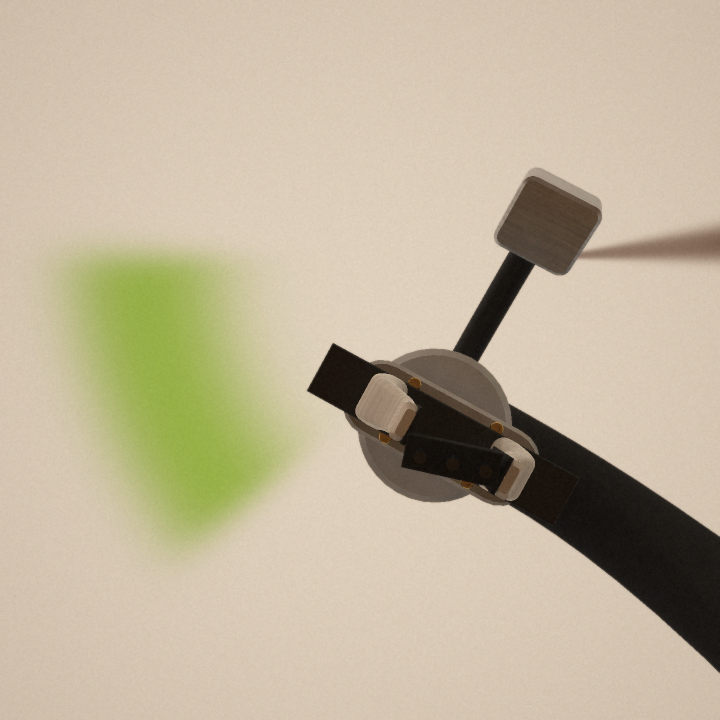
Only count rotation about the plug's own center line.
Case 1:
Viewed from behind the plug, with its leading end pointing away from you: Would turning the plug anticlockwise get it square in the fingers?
Yes

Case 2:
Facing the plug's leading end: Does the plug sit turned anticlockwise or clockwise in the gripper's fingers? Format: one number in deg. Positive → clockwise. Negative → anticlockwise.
-17

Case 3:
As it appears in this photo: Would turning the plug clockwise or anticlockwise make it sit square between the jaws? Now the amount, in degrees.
Clockwise, 17°

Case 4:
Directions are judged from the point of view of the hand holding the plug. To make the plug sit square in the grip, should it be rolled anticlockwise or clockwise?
Anticlockwise
